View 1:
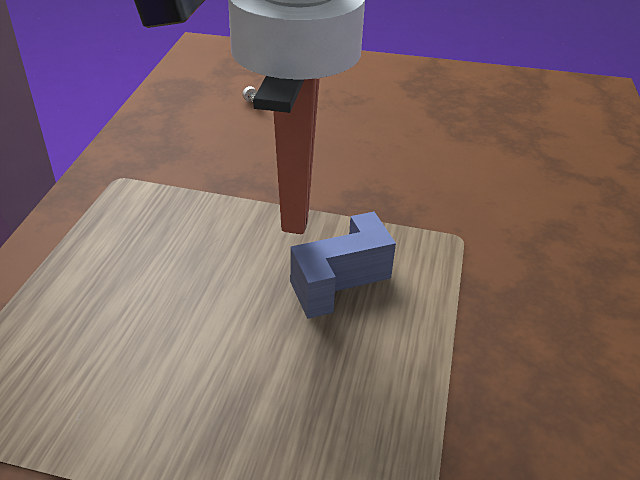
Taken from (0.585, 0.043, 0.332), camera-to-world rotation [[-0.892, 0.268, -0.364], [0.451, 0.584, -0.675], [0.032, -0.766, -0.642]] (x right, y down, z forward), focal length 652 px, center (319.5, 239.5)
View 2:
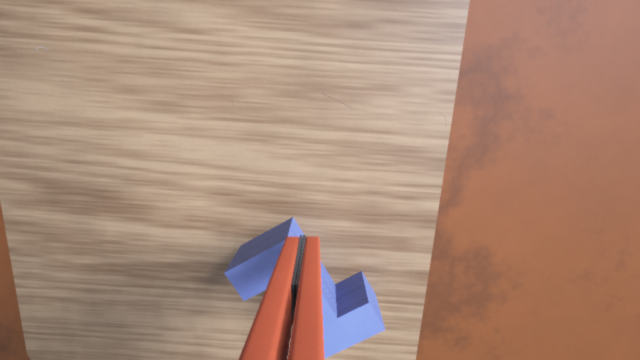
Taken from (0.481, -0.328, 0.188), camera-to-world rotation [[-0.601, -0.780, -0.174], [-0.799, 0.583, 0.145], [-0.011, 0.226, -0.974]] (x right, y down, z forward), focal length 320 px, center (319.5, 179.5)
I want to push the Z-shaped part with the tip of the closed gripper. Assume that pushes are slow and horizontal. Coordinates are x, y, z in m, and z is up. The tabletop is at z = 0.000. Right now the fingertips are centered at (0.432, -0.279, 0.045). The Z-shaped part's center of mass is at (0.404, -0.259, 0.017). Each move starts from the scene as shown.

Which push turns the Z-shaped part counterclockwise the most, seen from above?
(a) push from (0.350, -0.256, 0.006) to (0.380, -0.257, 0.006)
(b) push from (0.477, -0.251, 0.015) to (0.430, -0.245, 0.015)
(b)
